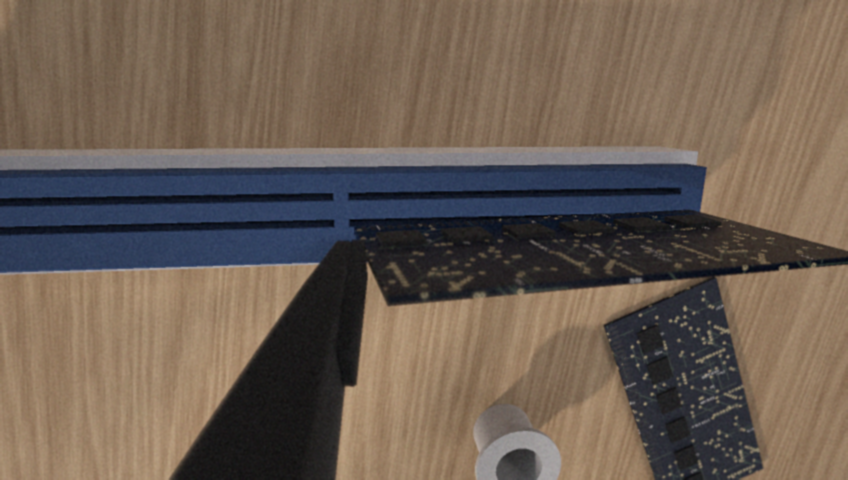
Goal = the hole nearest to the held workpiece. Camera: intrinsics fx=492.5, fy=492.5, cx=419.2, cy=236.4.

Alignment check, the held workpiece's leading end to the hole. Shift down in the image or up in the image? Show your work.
Leading end at (536, 220), hole at (520, 219)
Gap along the axis ≈ 9.3 mm
Pushed straight in, it lands at (523, 212)
Its miss has a component of 6.5 px up in the image
Scale that way ≈ 3.69 px/mm
Offset = 6.5 / 3.69 = 1.8 mm
Final answer: Down
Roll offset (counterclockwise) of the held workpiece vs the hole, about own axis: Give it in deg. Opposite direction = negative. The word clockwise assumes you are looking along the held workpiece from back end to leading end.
0
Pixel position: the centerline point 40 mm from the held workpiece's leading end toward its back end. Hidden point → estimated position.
(643, 271)
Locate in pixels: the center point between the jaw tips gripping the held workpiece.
(614, 258)
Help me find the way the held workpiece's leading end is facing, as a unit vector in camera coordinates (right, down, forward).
[-0.24, -0.25, 0.94]
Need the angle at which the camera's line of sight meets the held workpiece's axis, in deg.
30°
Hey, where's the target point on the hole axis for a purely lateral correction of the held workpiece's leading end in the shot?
(532, 227)
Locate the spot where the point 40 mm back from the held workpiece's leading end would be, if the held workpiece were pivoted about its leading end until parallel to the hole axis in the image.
(617, 272)
